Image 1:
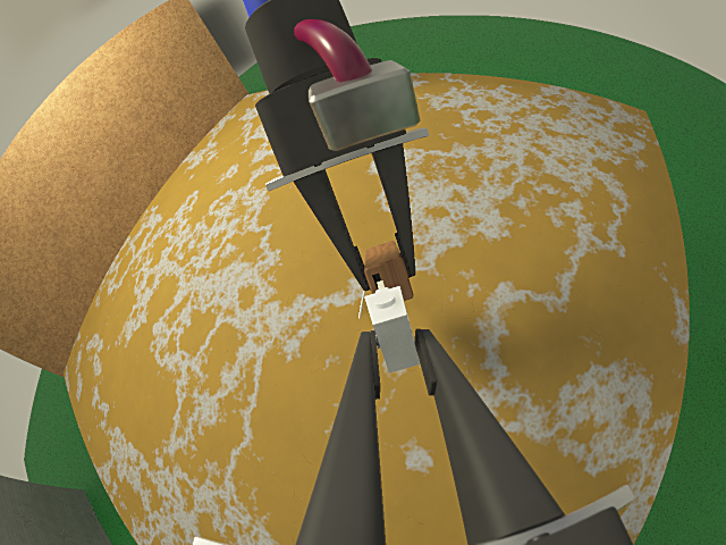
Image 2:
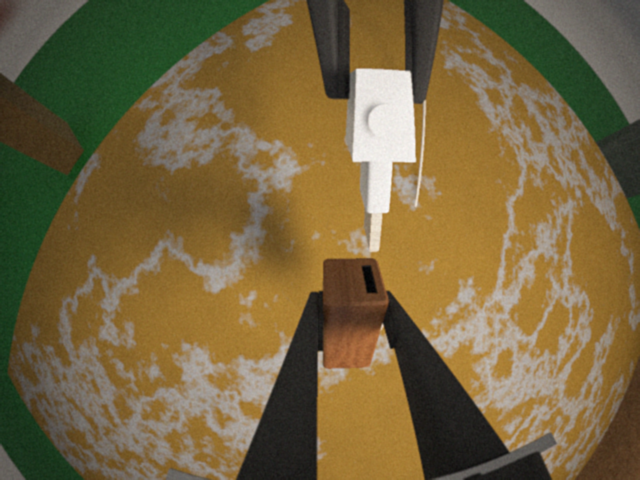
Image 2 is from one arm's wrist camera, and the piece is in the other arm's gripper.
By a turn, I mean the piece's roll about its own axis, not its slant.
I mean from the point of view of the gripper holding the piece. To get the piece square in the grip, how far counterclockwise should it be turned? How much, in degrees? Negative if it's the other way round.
-16
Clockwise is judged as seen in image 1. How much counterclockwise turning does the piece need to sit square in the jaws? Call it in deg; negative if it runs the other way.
-16
